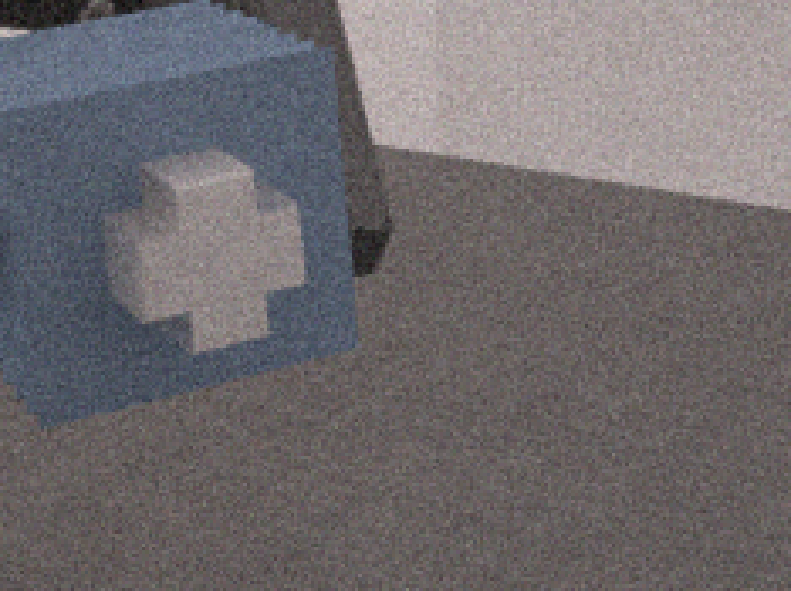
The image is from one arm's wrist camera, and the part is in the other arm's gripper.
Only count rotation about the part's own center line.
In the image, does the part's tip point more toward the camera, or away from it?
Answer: Toward

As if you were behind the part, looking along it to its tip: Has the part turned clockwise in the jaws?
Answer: Yes

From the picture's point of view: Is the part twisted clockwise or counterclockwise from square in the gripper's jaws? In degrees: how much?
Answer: Counterclockwise, 15°

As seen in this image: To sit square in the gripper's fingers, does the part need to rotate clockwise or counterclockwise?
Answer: Clockwise
